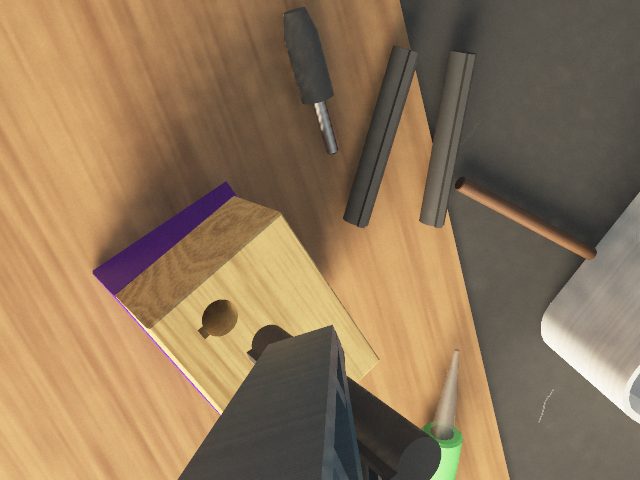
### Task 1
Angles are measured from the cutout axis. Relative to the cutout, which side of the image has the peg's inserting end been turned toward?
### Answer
Right

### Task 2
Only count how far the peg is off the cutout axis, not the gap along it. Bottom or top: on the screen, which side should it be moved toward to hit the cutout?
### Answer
top

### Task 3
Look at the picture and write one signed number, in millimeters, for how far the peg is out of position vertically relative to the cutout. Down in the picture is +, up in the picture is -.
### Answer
+0.8 mm

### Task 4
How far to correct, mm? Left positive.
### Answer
4.1 mm

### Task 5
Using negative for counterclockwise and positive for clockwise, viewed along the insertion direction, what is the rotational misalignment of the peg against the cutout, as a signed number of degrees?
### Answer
+11°
